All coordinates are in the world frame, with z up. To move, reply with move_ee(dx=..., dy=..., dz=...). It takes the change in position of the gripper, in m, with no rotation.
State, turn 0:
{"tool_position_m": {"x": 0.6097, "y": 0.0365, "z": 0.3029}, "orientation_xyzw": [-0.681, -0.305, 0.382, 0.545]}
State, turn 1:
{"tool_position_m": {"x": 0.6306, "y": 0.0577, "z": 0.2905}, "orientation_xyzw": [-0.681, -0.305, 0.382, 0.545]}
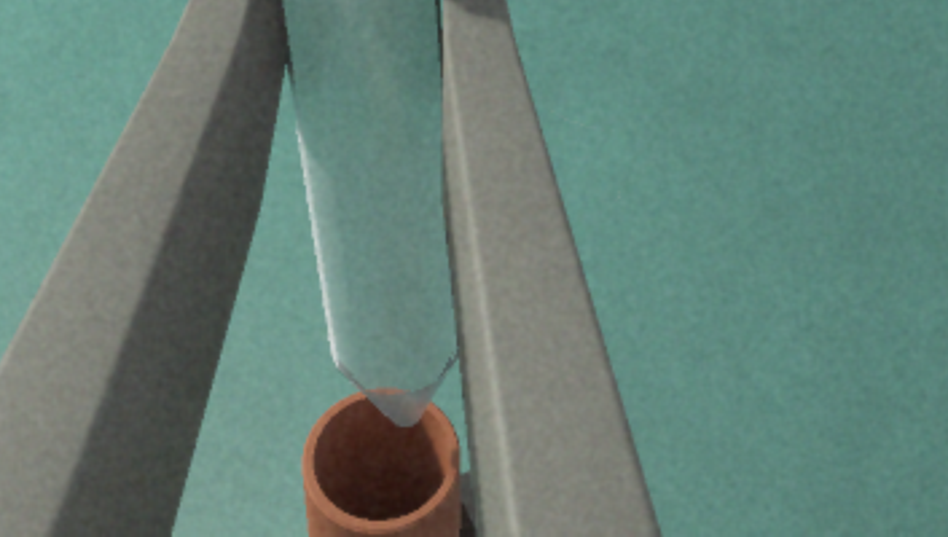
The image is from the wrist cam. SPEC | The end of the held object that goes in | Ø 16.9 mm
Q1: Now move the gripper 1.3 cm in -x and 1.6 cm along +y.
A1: move_ee(dx=-0.0130, dy=0.0160, dz=0.0000)

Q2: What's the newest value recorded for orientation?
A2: [-0.681, -0.305, 0.382, 0.545]
